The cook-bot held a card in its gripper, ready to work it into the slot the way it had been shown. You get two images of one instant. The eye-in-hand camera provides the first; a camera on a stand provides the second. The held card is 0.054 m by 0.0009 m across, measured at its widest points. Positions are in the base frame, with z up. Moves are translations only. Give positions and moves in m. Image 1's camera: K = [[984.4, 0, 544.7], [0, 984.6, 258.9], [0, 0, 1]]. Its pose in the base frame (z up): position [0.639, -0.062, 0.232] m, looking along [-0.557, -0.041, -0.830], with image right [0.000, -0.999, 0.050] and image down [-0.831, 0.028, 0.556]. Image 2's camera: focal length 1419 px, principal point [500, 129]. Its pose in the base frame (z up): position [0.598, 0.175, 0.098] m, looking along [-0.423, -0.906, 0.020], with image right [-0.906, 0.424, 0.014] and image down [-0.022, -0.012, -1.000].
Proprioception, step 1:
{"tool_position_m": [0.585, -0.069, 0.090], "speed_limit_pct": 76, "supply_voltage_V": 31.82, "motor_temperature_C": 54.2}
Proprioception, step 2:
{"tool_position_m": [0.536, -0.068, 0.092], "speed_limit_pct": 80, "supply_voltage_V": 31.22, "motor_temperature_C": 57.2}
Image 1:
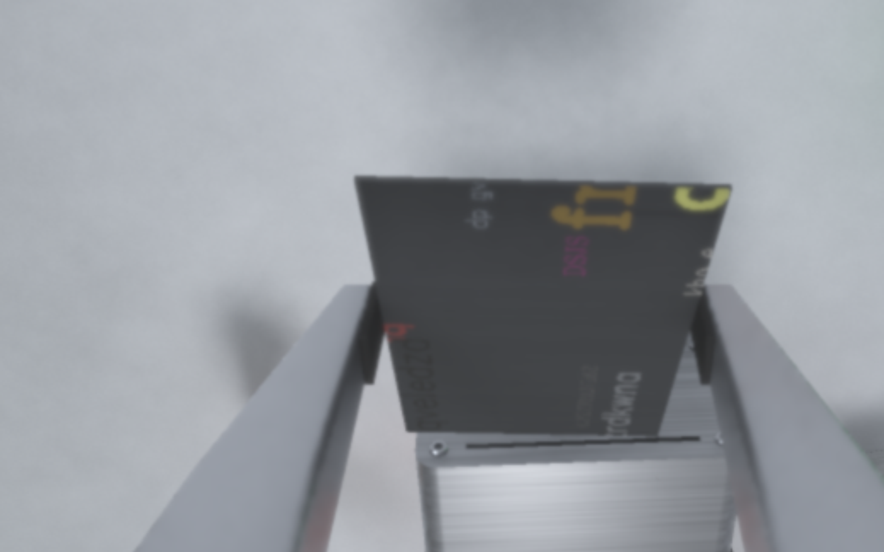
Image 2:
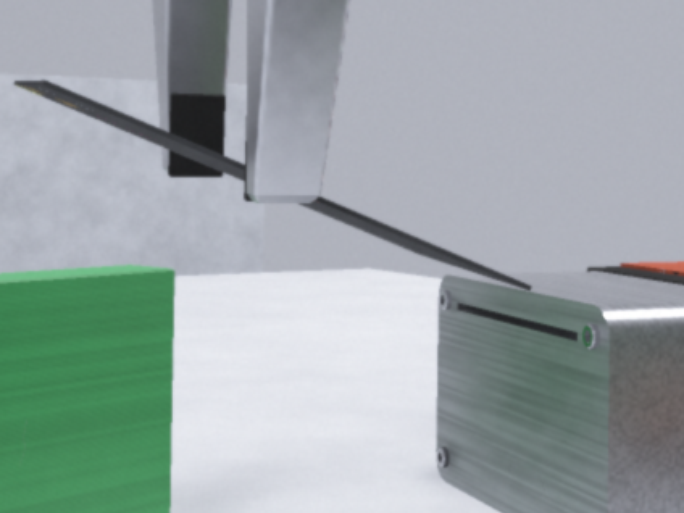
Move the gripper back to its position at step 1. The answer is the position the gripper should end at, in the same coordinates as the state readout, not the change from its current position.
[0.585, -0.069, 0.090]
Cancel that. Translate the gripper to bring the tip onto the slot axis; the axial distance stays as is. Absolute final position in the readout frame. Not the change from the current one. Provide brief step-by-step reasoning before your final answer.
Now at [0.536, -0.068, 0.092]
Move by [0.000, -0.012, -0.011]
x: 0.536 + 0.000 = 0.536
y: -0.068 - 0.012 = -0.080
z: 0.092 - 0.011 = 0.081
Answer: [0.536, -0.080, 0.081]
